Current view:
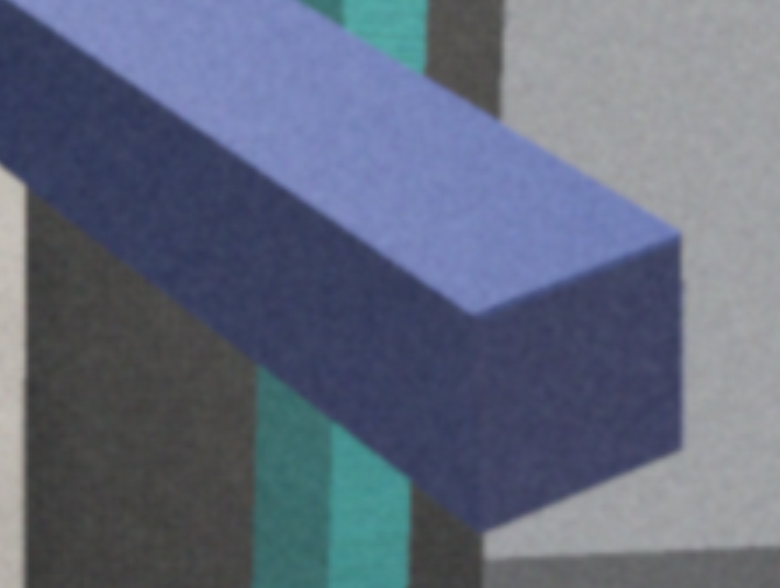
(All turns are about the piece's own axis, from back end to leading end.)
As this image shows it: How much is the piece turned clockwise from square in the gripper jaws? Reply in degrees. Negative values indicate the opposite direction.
-16
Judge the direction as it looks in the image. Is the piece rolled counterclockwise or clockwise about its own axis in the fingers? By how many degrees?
Counterclockwise, 16°
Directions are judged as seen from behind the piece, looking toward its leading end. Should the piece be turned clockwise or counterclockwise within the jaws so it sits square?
Counterclockwise
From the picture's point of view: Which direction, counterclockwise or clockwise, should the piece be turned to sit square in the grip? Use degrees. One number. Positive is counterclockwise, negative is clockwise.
-16
